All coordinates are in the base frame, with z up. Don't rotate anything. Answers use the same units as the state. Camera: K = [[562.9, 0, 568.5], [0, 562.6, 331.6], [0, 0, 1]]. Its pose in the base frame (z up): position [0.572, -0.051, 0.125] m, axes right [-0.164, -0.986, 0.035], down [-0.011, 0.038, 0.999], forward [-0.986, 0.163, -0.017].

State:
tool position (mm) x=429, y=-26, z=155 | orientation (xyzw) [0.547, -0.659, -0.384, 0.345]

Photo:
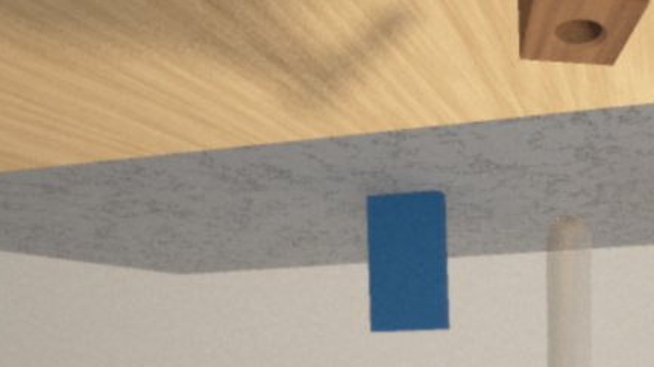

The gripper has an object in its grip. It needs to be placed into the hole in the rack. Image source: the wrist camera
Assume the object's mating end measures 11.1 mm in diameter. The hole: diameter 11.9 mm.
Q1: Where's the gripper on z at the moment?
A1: 155 mm

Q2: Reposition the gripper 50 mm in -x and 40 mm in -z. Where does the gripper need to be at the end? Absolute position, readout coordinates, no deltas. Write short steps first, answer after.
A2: Now at x=429, y=-26, z=155
Move by x=-50, y=0, z=-40
x: 429 - 50 = 379
y: -26 + 0 = -26
z: 155 - 40 = 115
=> x=379, y=-26, z=115
